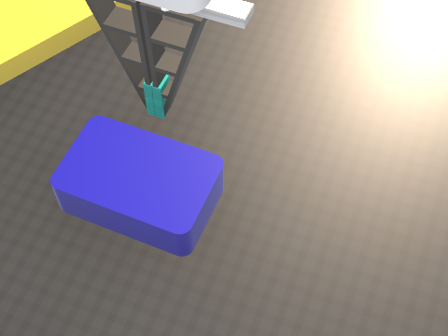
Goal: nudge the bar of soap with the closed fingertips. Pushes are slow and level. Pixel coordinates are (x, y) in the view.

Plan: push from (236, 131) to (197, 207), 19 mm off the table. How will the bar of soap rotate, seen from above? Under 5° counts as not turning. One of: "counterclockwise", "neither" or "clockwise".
clockwise

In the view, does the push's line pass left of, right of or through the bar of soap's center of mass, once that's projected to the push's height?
Right of it

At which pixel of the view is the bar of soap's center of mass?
(139, 184)

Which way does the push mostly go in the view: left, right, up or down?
down
